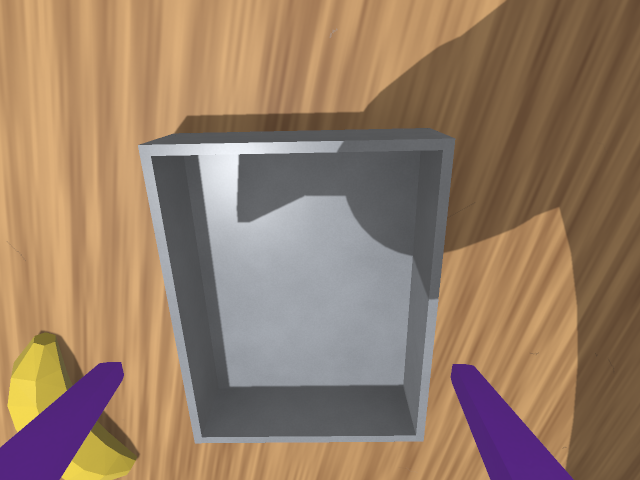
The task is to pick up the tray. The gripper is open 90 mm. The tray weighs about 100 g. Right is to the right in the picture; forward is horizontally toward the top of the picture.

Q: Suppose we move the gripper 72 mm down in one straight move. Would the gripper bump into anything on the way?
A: Yes.
